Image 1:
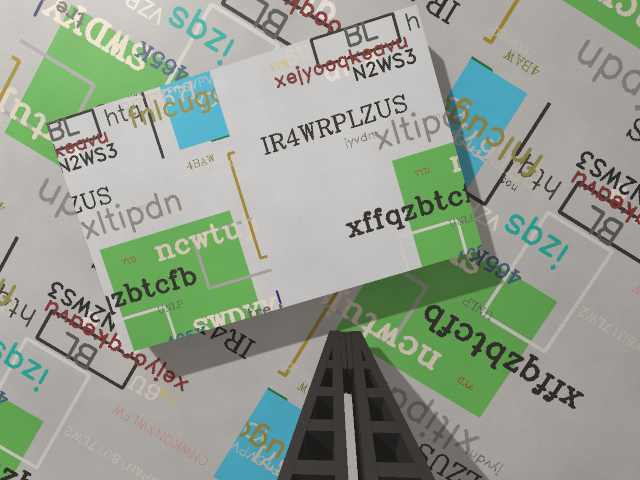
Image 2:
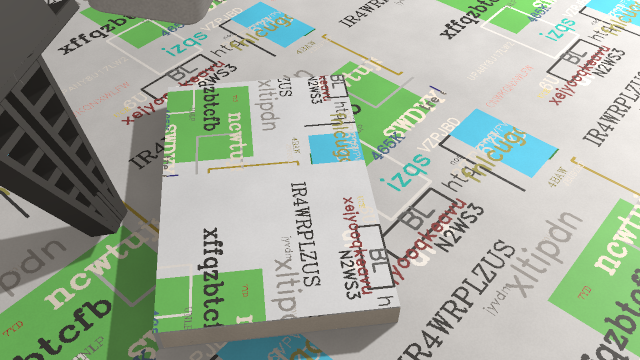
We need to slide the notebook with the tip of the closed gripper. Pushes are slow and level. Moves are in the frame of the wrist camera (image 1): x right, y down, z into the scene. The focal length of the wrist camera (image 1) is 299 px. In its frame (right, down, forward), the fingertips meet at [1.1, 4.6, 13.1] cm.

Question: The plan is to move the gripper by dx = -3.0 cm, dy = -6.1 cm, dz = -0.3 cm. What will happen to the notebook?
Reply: It slides along with almost no turn.

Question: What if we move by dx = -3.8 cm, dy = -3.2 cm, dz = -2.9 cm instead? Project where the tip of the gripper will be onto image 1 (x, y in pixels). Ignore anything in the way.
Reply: [240, 280]
